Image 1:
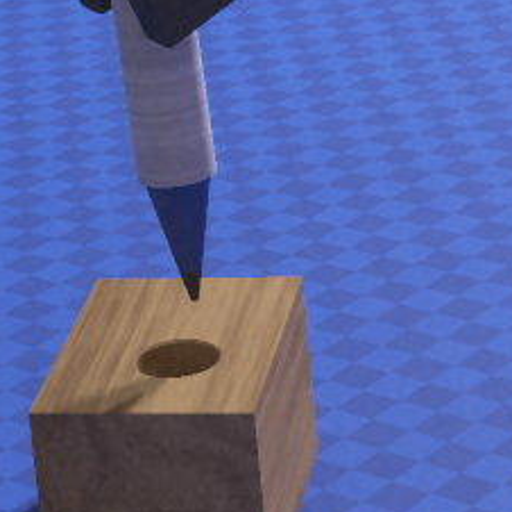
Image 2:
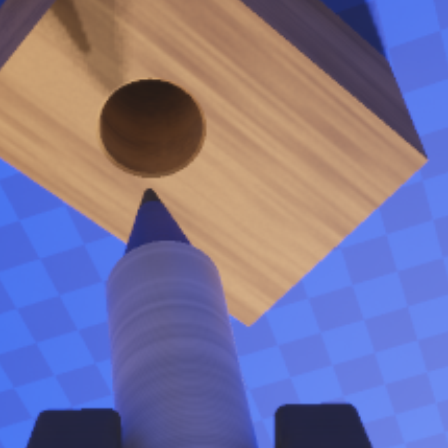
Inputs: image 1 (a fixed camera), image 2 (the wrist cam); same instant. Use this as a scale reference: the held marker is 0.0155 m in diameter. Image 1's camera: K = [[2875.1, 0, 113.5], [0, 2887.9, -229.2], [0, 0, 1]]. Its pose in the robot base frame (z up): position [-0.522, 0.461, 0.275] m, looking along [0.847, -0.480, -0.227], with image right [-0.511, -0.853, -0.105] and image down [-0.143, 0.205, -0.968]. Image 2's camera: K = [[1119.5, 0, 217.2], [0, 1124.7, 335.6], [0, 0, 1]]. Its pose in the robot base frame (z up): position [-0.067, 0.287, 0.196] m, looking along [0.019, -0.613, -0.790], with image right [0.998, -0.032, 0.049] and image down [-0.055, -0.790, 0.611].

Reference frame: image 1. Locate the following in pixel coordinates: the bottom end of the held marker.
(194, 299)
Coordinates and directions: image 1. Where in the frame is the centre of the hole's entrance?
(177, 358)
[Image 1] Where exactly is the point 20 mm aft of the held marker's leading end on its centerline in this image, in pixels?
(180, 200)
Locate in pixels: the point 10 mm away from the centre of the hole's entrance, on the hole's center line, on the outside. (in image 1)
(171, 310)
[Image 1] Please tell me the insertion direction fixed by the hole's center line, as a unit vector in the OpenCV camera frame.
[0.10, 0.97, 0.23]
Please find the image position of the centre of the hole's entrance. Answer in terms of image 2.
(151, 129)
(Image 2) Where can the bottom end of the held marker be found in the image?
(149, 192)
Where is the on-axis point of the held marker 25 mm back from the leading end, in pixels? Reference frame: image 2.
(163, 288)
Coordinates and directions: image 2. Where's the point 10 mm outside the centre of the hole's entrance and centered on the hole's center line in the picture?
(151, 160)
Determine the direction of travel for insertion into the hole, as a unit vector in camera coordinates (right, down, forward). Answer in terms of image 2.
[-0.05, -0.61, 0.79]
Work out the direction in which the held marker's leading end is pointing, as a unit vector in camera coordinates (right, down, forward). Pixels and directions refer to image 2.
[-0.12, -0.61, 0.78]
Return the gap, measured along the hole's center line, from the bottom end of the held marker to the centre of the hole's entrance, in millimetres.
11
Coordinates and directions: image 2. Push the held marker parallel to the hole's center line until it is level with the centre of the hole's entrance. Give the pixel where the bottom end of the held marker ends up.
(149, 157)
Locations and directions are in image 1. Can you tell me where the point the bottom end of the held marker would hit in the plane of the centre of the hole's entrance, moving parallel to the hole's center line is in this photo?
(200, 351)
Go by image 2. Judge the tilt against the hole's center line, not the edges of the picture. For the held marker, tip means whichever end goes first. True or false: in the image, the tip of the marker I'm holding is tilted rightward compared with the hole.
False
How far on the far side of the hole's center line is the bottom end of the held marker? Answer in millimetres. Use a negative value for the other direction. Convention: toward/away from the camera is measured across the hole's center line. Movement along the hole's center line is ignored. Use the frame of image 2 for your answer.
5
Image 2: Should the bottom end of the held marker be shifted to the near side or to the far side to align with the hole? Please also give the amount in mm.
5 mm to the near side
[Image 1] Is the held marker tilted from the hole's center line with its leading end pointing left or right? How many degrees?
2.0° right
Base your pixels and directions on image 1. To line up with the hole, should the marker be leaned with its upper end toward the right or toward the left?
Its upper end should be leaned toward the right.
